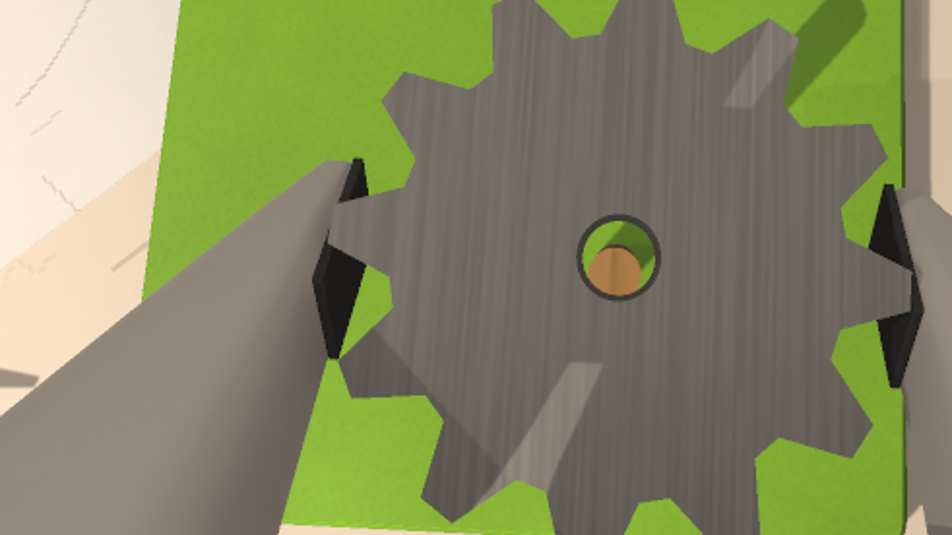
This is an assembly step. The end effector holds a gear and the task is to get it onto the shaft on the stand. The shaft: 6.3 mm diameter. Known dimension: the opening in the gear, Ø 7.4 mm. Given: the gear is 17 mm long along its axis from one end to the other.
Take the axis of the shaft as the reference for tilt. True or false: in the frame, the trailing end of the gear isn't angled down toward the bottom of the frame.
True
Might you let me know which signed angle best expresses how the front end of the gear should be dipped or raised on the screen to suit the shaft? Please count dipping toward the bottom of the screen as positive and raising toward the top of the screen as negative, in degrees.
-2°
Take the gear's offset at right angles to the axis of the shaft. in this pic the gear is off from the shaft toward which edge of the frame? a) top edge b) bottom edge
a
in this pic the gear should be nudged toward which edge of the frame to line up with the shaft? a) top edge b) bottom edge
b
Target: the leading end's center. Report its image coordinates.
[618, 257]
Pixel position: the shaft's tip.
[614, 274]
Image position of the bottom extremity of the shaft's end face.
[614, 302]
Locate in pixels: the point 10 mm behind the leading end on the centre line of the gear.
[618, 257]
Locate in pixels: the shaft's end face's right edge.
[641, 274]
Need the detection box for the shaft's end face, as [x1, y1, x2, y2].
[588, 247, 641, 302]
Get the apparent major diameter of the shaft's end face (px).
55 px
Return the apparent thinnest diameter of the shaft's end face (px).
53 px
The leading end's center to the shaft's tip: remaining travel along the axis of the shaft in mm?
Unclear when looking along the axis: probably 6 to 20 mm. A look from the side would help.
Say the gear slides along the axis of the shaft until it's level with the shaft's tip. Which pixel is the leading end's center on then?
[619, 253]
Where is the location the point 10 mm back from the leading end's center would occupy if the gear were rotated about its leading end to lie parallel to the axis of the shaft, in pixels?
[618, 261]
